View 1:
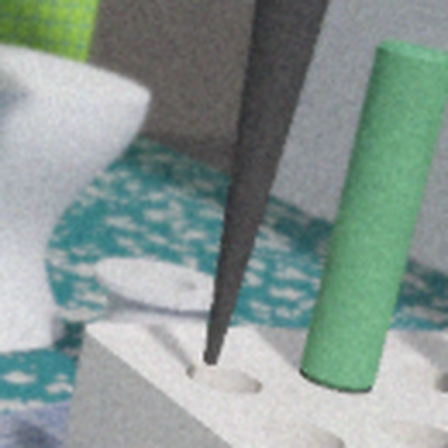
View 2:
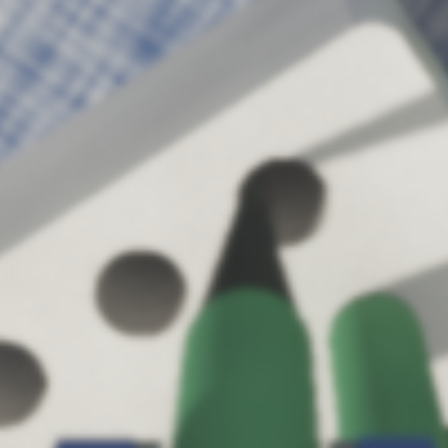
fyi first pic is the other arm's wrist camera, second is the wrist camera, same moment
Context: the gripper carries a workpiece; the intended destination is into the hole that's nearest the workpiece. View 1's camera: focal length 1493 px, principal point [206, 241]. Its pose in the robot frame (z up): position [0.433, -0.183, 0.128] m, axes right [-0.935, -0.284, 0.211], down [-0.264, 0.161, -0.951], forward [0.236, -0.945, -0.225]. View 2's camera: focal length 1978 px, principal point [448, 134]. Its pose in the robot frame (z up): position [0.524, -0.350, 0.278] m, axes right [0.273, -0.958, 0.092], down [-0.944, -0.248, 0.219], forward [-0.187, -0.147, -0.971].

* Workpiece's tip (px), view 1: [209, 362]
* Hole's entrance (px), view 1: [224, 379]
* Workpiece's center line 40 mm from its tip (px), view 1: [279, 58]
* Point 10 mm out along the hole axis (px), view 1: [241, 307]
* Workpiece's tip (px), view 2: [251, 187]
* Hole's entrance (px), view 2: [282, 202]
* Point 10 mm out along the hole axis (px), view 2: [284, 226]
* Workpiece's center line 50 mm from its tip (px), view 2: [248, 334]
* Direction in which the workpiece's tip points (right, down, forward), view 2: [-0.09, -0.22, 0.97]
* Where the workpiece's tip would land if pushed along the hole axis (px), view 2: [251, 180]
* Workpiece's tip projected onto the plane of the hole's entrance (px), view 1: [205, 383]
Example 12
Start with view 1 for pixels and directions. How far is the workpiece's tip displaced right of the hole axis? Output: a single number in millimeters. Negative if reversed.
-2.3
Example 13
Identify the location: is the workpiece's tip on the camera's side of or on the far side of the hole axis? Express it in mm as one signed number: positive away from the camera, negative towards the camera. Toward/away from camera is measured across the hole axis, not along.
-3.5
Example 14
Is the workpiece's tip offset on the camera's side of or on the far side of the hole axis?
Camera's side
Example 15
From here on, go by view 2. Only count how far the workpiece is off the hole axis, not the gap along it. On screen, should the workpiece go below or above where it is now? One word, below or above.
below
